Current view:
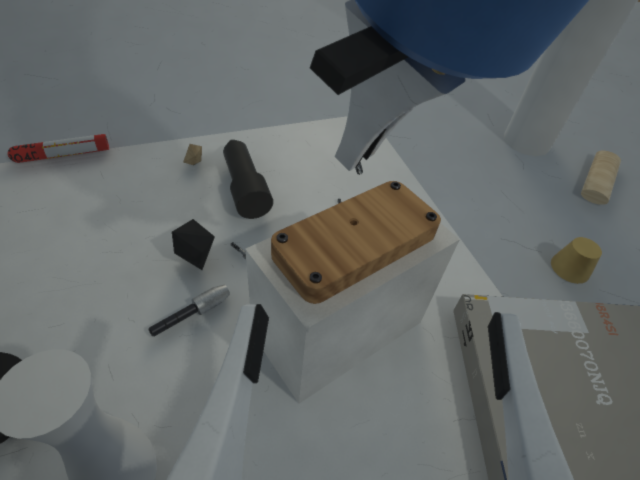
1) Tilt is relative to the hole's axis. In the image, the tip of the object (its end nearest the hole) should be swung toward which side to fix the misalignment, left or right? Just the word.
left
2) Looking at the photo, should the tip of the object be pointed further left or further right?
It should be pointed further left.
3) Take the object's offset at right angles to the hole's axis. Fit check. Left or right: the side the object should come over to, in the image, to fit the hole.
Right
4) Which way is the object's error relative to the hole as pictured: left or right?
Left
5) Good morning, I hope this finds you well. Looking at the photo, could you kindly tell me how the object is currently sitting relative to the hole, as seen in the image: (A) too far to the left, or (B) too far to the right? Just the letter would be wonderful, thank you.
A
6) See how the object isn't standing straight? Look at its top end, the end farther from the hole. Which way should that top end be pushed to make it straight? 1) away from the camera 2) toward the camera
1
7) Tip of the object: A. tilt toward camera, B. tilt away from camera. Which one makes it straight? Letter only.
A
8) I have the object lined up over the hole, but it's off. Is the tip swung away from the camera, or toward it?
Away from the camera.
